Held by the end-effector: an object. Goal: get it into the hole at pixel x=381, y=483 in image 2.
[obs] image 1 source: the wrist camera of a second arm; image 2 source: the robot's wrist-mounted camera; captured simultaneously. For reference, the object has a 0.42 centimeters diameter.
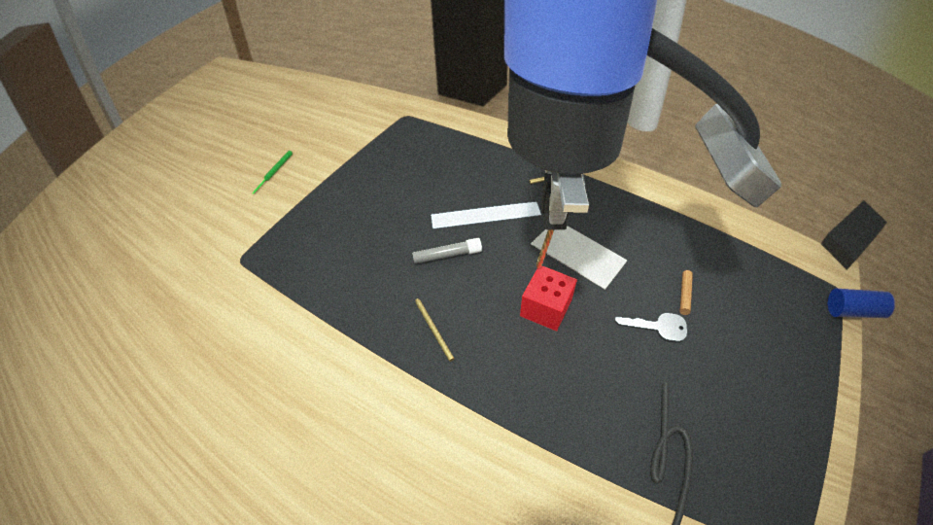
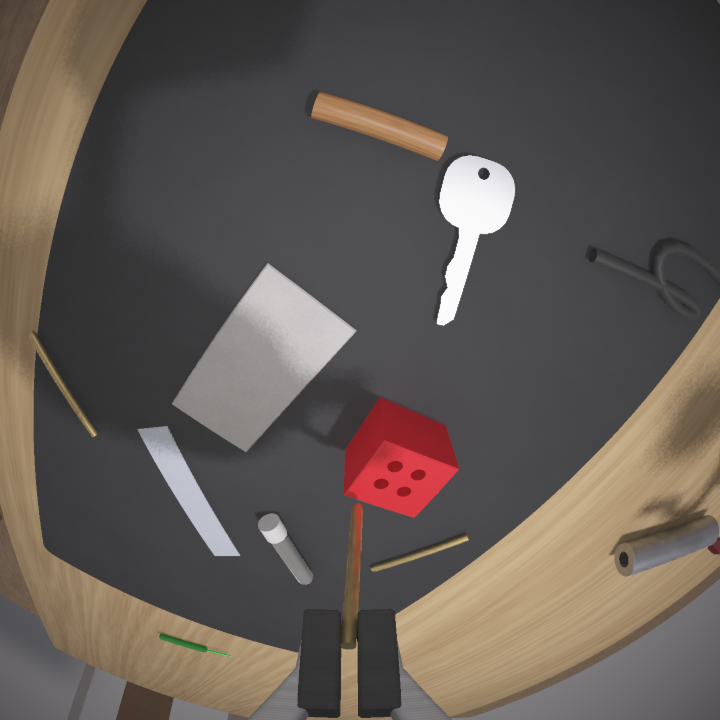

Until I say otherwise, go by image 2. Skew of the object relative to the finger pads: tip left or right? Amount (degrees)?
Right, 3 deg
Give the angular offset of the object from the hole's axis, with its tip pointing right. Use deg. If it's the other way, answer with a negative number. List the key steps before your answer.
Tip at (357, 506)
50 mm back along its center line: (350, 619)
If it were straight, that would be at (358, 631)
The difference has a component of 7.0 px left
At about 3.61 px/mm, that's 7.0 / 3.61 = 1.9 mm
Its back end leans asin(1.9 / 50) = 2° that way, so its tip points right
Answer: 2
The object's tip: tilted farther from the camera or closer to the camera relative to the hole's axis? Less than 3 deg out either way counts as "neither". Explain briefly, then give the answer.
Tip at (357, 506)
50 mm back along its center line: (350, 619)
If it were straight, that would be at (358, 631)
The difference has a component of 10.1 px closer to the camera
At about 1.33 px/mm, that's 10.1 / 1.33 = 7.6 mm
Its back end leans asin(7.6 / 50) = 9° that way, so its tip points farther from the camera
Answer: Farther
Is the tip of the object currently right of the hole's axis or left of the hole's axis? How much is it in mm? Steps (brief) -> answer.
Tip at (357, 506), hole at (381, 483)
Gap along the axis ≈ 3.7 mm
Pushed straight in, it lands at (357, 498)
Its miss has a component of 24.3 px left
Scale that way ≈ 2.72 px/mm
Offset = 24.3 / 2.72 = 8.9 mm
Answer: Left, 8.9 mm
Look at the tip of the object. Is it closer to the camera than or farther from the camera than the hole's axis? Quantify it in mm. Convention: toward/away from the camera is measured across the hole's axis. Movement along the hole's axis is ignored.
Farther, 7.6 mm
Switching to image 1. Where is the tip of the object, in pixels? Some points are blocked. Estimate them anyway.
(538, 266)
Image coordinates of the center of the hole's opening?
(549, 279)
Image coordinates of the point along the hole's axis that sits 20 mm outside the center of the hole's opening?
(552, 261)
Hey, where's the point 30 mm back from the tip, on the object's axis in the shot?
(548, 237)
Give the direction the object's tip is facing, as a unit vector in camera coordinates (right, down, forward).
[-0.13, 0.66, 0.74]
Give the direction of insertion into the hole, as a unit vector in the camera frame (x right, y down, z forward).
[0.02, 0.63, 0.78]
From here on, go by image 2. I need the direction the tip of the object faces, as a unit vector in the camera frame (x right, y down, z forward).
[0.06, -0.34, 0.94]
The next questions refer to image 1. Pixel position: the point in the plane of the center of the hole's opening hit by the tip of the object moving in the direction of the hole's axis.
(537, 269)
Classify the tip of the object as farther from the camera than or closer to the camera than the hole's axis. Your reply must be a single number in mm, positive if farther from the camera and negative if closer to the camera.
6.6
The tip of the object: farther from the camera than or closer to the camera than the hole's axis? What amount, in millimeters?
Farther, 6.6 mm
